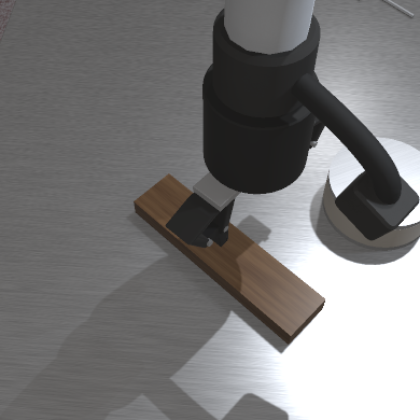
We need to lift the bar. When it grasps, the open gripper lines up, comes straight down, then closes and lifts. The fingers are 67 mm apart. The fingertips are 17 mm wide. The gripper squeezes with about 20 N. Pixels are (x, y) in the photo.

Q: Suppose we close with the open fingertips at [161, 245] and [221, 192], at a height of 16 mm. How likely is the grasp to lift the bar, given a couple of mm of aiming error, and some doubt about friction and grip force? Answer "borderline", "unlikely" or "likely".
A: borderline
